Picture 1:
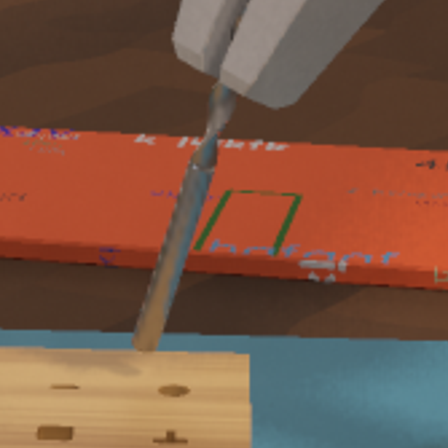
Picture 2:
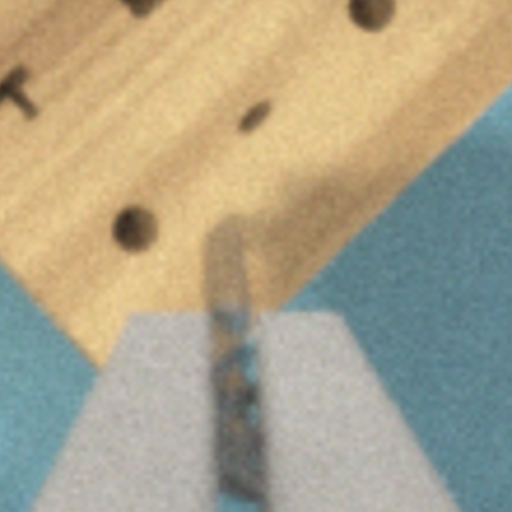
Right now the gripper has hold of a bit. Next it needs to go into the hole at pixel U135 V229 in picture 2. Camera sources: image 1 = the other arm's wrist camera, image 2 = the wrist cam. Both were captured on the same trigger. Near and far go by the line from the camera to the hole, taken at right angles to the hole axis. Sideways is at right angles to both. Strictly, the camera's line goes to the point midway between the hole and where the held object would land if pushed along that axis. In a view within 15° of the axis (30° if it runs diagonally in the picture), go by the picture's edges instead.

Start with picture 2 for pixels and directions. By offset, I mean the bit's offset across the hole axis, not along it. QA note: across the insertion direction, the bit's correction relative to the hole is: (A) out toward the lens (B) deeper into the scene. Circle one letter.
A

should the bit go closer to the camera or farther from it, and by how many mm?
closer to the camera, 5.5 mm

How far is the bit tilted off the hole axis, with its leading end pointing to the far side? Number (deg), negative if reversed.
11

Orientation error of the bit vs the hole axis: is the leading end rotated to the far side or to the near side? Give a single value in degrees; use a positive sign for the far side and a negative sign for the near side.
11

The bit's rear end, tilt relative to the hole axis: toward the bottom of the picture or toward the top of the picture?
down

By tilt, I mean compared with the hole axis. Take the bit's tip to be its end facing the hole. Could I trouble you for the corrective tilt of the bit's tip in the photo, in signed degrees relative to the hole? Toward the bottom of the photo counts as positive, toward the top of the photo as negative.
+12°
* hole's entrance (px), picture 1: (173, 390)
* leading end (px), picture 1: (143, 347)
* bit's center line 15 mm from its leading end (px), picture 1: (181, 229)
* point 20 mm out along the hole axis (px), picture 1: (179, 218)
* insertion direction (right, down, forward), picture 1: [0.01, 0.88, 0.47]
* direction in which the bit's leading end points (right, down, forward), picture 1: [-0.23, 0.80, 0.55]
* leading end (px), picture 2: (222, 243)
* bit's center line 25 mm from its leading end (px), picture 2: (229, 337)
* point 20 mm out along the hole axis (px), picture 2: (206, 263)
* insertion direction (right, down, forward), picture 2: [-0.25, 0.00, 0.97]
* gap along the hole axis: 3.4 mm
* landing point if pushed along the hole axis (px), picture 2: (210, 238)
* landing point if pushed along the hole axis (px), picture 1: (142, 374)

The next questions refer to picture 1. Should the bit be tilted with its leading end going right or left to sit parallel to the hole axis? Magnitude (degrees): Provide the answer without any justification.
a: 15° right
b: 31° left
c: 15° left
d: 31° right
a

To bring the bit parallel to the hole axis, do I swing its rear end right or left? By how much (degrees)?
15° left
